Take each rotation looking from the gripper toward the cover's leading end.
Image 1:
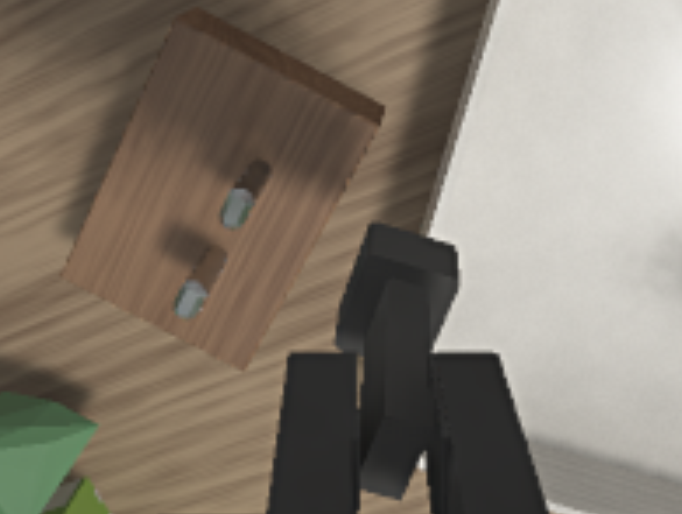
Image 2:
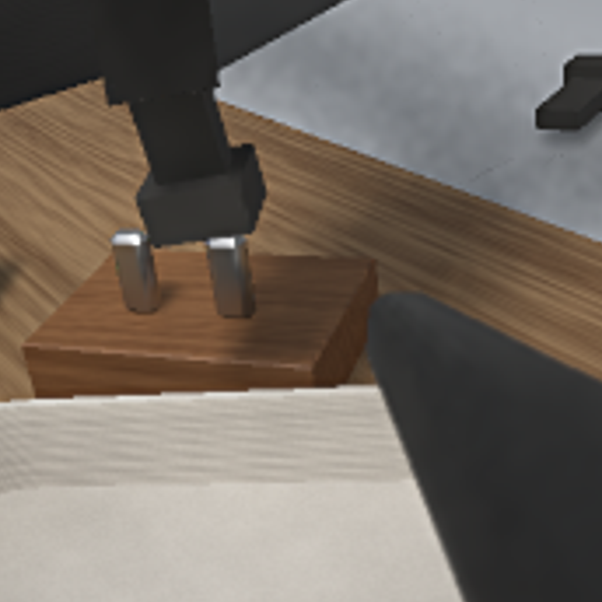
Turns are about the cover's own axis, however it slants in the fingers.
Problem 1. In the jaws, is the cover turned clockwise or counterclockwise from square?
Clockwise

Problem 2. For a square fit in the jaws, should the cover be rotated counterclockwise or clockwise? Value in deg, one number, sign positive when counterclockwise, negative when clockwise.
16.8
